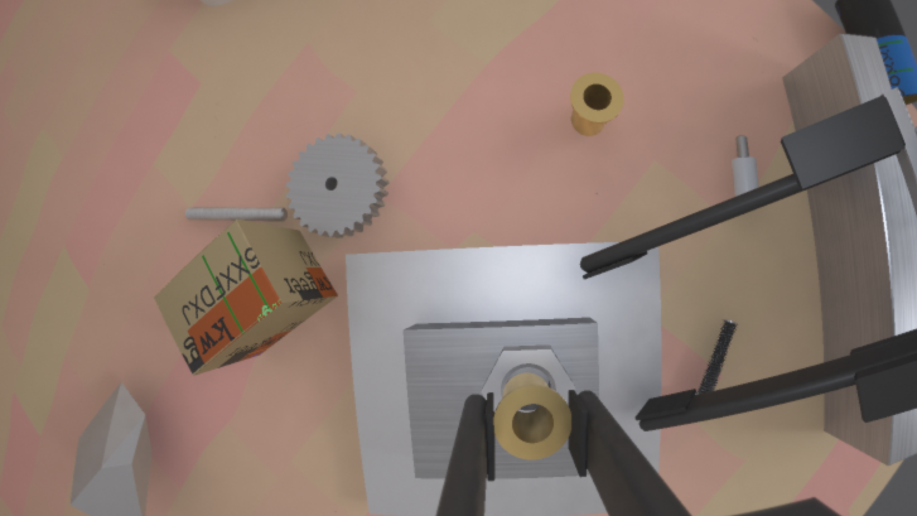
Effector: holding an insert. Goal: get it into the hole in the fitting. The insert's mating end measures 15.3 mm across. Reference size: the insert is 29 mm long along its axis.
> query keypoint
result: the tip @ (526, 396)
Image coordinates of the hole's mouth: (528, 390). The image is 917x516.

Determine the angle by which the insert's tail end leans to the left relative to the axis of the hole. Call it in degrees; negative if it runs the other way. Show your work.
Tip at (526, 396)
20 mm back along its center line: (530, 414)
If it were straight, that would be at (526, 414)
The difference has a component of 4.1 px to the right
At about 3.58 px/mm, that's 4.1 / 3.58 = 1.1 mm
Its tail end leans asin(1.1 / 20) = 3° that way, so its tip points to the left
=> -3
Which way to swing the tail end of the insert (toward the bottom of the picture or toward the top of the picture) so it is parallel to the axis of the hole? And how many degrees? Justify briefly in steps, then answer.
Tip at (526, 396)
20 mm back along its center line: (530, 414)
If it were straight, that would be at (526, 414)
The difference has a component of 0.0 px toward the top of the picture
At about 3.38 px/mm, that's 0.0 / 3.38 = 0.0 mm
Its tail end leans asin(0.0 / 20) = 0° that way
=> 0 degrees
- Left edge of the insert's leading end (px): (502, 396)
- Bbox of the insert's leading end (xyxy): [502, 373, 550, 418]
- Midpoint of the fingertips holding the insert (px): (531, 420)
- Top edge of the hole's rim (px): (528, 368)
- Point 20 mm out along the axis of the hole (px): (528, 406)
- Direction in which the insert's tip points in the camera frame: [-0.02, -0.01, 1.00]
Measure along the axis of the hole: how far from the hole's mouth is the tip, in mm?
Unclear when looking along the axis: probably 0 to 14 mm. A look from the side would settle it.
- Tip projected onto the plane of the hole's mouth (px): (526, 388)
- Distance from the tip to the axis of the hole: 0.8 mm
